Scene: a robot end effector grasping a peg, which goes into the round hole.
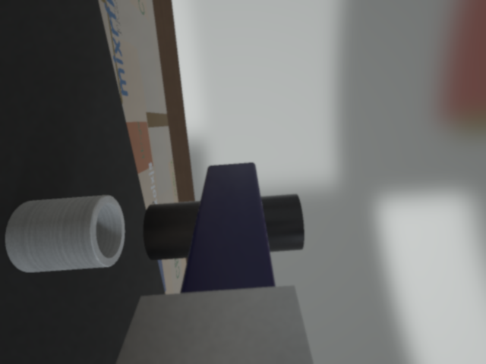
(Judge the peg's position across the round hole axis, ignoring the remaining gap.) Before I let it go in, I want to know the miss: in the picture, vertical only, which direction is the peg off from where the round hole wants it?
Down
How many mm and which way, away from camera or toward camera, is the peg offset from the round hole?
3.6 mm toward the camera.
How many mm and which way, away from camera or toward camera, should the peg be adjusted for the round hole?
3.6 mm away from the camera.
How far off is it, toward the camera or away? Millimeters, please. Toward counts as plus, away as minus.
+3.6 mm
